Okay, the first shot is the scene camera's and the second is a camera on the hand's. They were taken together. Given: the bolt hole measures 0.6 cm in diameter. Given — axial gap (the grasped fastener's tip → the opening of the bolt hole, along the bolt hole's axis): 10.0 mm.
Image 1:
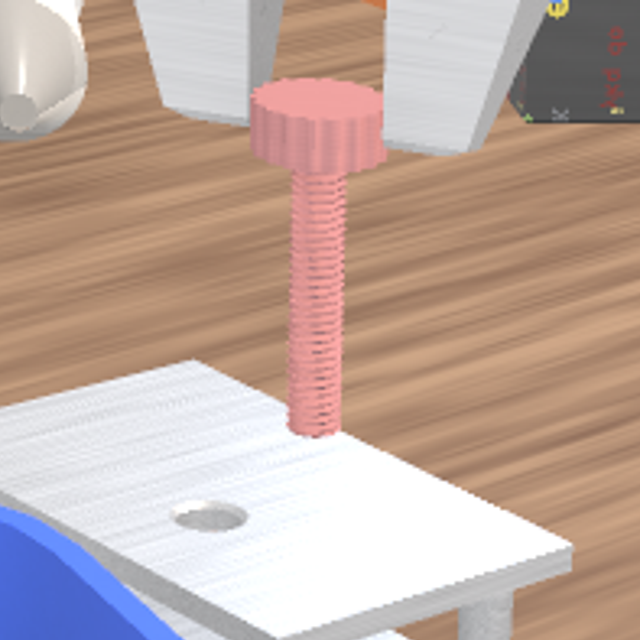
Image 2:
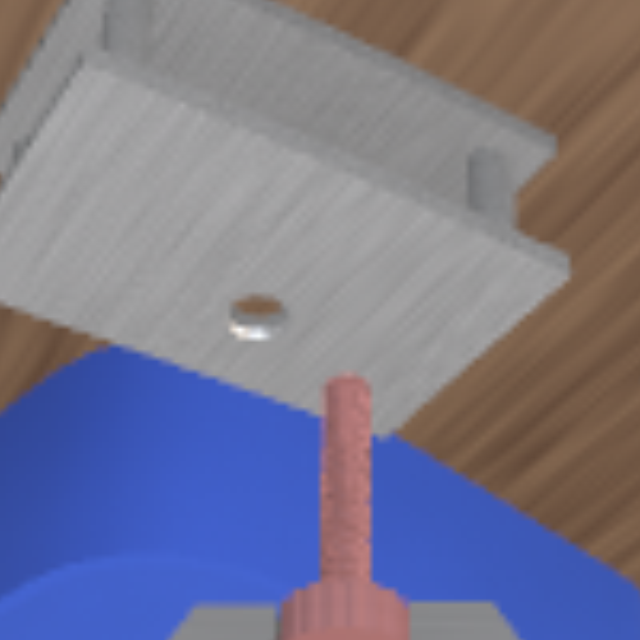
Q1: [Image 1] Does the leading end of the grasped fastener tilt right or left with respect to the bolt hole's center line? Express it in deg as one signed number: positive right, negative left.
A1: 0

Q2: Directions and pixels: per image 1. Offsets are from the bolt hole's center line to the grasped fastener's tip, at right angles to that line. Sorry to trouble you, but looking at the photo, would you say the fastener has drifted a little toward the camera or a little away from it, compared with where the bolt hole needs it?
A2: toward
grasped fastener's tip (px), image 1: [313, 428]
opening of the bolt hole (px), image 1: [209, 515]
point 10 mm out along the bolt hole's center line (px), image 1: [210, 414]
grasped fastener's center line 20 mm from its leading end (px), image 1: [317, 218]
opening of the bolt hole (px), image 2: [257, 317]
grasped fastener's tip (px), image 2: [346, 387]
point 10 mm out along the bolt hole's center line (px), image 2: [254, 391]
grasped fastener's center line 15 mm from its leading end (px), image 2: [345, 510]
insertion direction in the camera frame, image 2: [-0.01, -0.89, 0.46]
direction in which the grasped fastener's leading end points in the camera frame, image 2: [0.00, -0.89, 0.46]
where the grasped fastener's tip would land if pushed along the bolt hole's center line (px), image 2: [346, 312]
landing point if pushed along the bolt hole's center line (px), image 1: [310, 529]

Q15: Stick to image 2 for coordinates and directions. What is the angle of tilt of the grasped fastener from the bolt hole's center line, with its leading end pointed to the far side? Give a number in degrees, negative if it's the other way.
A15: 0
